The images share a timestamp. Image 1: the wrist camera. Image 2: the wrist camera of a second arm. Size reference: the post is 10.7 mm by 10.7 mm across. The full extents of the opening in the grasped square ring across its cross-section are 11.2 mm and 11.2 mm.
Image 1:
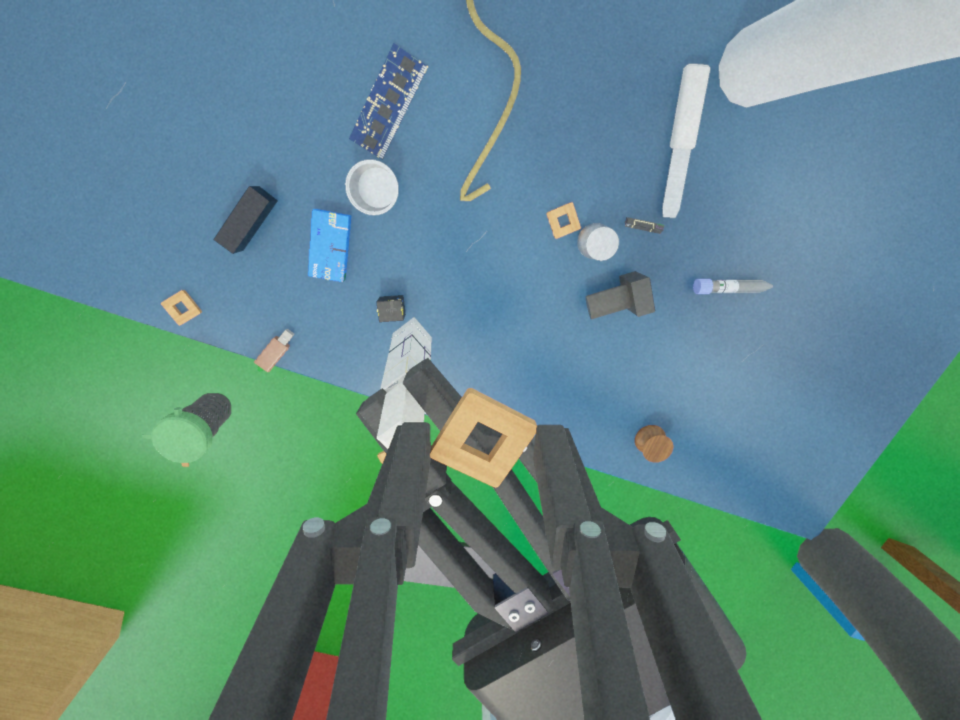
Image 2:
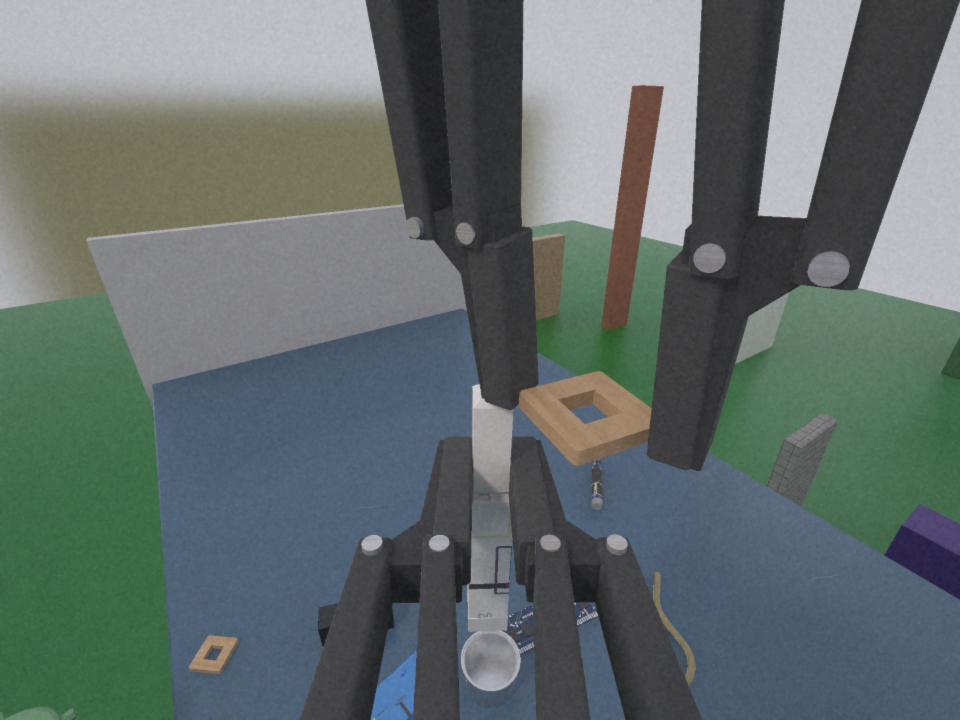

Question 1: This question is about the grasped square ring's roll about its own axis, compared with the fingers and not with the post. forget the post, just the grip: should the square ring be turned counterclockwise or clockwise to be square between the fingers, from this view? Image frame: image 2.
counterclockwise
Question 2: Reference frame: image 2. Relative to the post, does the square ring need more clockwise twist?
Yes.
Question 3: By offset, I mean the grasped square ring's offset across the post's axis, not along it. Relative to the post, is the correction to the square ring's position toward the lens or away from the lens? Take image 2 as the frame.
Away from the lens
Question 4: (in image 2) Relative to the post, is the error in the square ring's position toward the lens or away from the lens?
Toward the lens
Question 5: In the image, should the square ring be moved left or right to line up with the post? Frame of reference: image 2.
Left
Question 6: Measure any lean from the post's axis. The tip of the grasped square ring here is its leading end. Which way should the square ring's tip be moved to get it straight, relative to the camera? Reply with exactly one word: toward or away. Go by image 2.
away
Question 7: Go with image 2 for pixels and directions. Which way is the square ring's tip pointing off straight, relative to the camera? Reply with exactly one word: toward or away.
toward
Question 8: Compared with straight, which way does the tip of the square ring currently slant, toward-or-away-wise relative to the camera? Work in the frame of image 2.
Toward the camera
